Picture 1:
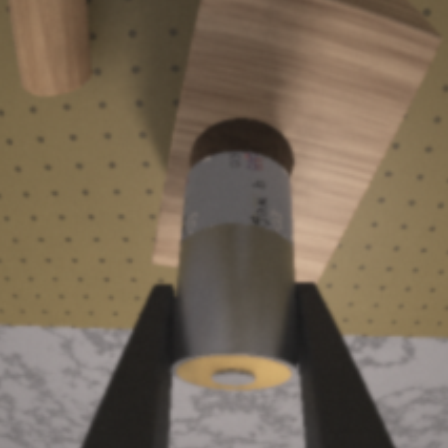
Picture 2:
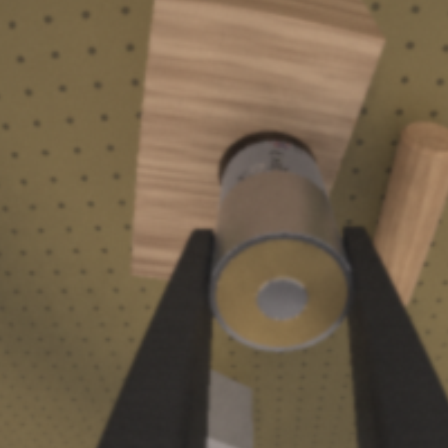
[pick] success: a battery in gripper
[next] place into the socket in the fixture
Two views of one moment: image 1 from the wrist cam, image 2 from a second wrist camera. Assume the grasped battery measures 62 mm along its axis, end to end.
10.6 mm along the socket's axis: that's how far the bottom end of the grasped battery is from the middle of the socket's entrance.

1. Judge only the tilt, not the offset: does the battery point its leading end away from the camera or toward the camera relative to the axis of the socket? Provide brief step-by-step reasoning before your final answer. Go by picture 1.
Leading end at [238, 186]
50 mm back along its center line: [234, 335]
If it were straight, that would be at [235, 310]
The difference has a component of 29.0 px away from the camera
At about 2.37 px/mm, that's 29.0 / 2.37 = 12.2 mm
Its rear end leans asin(12.2 / 50) = 14° that way, so its leading end points toward the camera
So: toward
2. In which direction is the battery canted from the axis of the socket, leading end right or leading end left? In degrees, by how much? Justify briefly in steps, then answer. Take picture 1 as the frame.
Leading end at [238, 186]
50 mm back along its center line: [234, 335]
If it were straight, that would be at [235, 310]
The difference has a component of 0.1 px left
At about 3.92 px/mm, that's 0.1 / 3.92 = 0.0 mm
Its rear end leans asin(0.0 / 50) = 0° that way
So: 0 deg
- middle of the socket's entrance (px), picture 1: [241, 162]
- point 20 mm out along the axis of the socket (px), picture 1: [241, 200]
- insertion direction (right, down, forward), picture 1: [0.03, -0.80, 0.60]
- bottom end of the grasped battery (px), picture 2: [272, 188]
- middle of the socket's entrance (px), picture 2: [268, 173]
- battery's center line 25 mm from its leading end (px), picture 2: [275, 223]
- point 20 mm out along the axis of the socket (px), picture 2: [270, 211]
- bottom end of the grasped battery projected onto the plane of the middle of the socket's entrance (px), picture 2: [270, 169]
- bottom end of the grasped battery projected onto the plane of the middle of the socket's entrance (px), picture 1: [238, 166]
